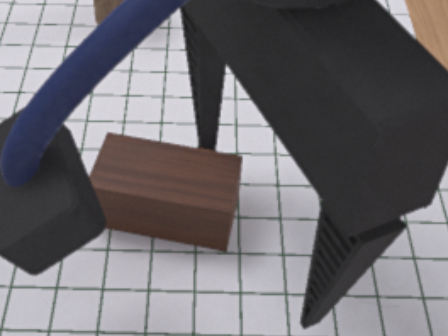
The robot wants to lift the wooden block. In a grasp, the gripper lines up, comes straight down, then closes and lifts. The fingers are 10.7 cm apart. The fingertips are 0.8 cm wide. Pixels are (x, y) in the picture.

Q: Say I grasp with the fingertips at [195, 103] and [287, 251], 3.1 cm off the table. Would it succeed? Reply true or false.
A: false
